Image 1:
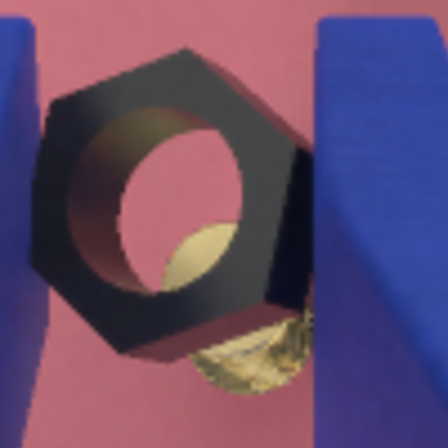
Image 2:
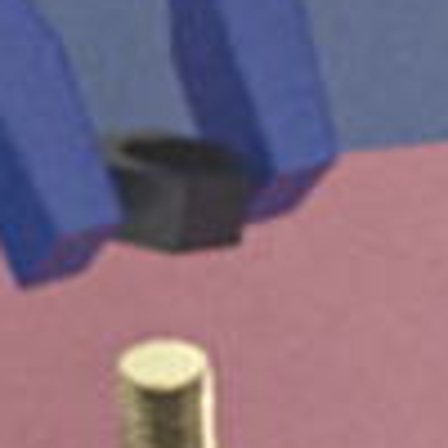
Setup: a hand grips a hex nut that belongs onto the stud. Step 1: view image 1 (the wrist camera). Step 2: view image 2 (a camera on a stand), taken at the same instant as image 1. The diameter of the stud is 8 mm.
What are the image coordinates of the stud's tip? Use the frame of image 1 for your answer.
(228, 287)

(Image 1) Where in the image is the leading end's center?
(201, 217)

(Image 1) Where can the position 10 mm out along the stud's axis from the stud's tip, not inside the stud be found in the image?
(209, 247)

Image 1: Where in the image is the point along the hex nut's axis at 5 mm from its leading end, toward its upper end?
(166, 204)

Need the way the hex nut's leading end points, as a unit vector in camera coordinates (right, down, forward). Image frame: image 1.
[0.28, 0.25, 0.93]

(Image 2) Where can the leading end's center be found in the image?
(160, 229)

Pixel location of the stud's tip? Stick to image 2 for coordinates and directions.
(162, 363)

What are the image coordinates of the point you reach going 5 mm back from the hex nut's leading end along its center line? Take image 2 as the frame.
(168, 174)

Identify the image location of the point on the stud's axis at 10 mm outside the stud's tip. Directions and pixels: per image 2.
(158, 261)

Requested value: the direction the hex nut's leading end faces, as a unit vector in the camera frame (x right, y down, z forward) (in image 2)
[-0.17, 0.95, 0.25]

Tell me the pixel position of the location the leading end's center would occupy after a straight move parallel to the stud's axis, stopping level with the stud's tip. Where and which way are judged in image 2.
(166, 367)

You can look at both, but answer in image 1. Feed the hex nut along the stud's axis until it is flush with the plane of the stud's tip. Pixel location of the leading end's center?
(228, 273)

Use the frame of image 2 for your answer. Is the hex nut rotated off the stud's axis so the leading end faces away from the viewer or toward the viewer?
toward

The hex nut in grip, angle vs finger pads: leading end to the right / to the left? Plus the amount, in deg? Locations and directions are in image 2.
left, 16°

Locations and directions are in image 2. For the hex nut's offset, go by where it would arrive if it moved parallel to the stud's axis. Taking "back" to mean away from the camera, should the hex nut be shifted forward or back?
back

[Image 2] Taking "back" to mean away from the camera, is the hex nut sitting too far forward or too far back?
too far forward

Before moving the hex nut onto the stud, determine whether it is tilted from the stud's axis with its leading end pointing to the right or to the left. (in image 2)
left

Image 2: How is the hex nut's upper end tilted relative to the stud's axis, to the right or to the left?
right

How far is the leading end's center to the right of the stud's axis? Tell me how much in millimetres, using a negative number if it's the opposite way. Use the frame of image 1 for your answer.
0
